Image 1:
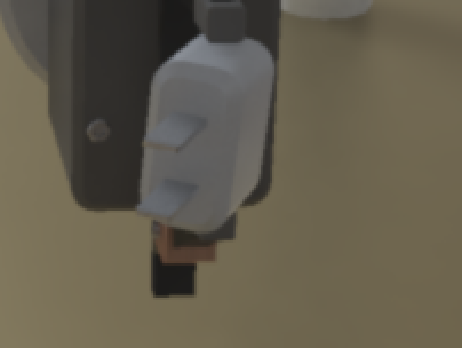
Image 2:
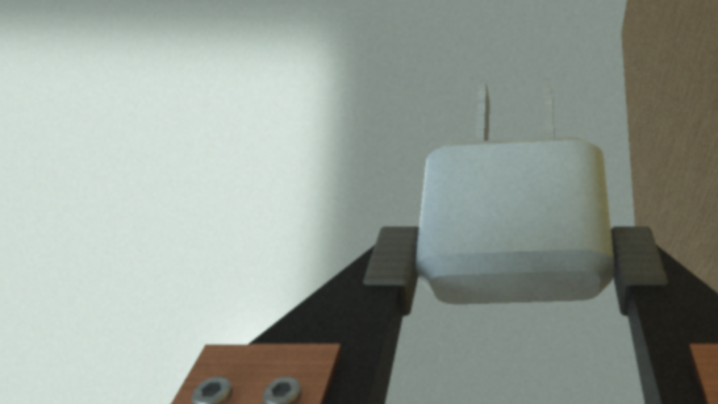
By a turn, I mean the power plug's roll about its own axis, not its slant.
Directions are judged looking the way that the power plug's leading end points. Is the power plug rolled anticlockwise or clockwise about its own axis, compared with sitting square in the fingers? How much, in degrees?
5° anticlockwise
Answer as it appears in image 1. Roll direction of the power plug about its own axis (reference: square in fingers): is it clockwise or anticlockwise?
clockwise
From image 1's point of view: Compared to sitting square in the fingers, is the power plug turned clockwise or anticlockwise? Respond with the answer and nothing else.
clockwise
